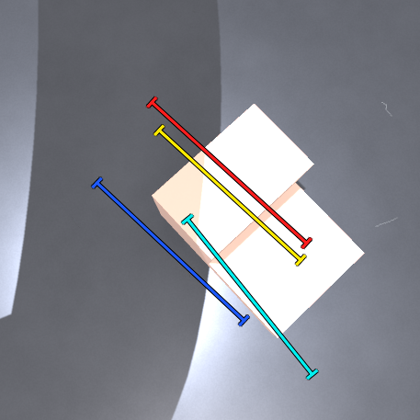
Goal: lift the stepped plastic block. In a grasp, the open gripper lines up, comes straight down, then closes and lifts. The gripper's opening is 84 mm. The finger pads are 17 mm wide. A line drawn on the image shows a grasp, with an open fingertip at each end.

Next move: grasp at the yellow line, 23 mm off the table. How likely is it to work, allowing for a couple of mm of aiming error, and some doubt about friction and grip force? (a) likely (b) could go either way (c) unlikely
a
